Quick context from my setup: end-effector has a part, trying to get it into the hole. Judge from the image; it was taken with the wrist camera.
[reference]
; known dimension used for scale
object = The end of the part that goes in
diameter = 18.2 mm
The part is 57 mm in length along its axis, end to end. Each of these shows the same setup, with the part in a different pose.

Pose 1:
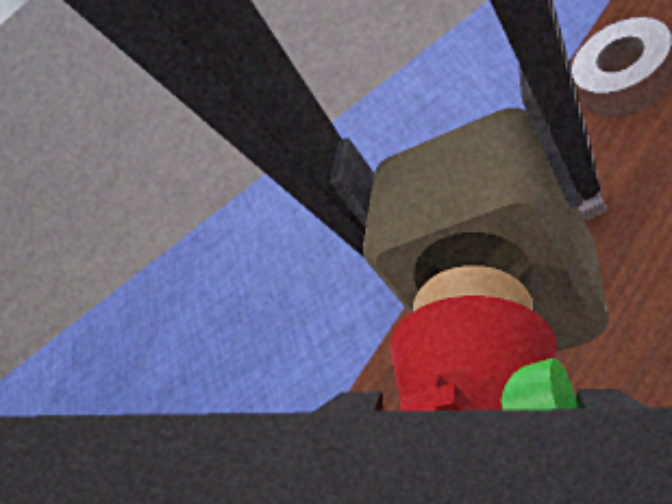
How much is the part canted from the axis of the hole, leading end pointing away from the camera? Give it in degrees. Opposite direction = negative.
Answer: 0
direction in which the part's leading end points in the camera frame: [-0.01, -0.78, 0.63]

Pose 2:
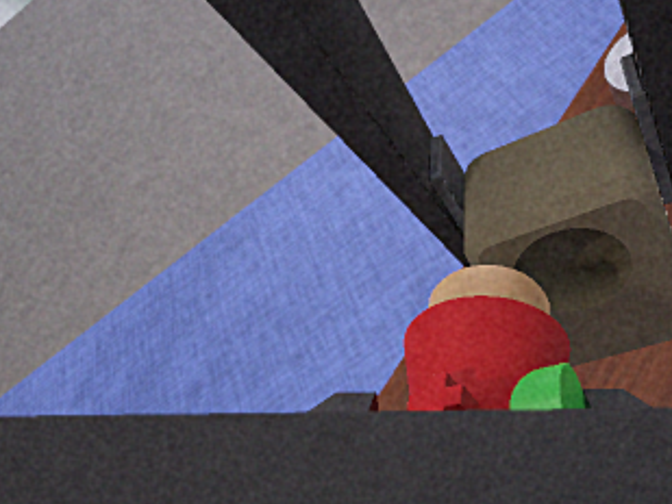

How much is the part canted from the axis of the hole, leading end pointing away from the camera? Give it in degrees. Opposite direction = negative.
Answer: -1
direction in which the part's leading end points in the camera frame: [0.06, -0.79, 0.61]

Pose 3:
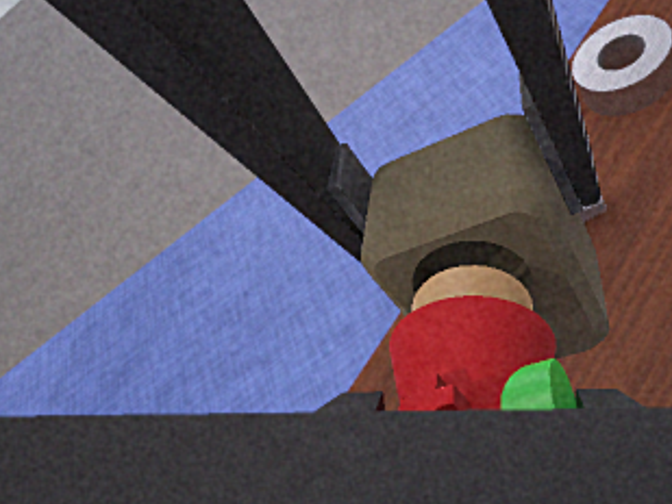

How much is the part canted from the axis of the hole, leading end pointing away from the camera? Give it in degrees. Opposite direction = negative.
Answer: 0
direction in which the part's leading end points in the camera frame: [-0.01, -0.78, 0.62]

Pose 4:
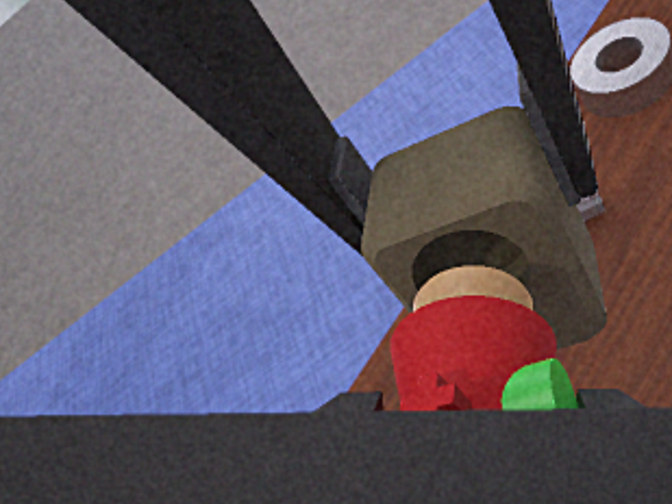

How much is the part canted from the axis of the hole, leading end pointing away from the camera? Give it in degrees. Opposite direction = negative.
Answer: 0
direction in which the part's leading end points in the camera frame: [-0.01, -0.78, 0.63]
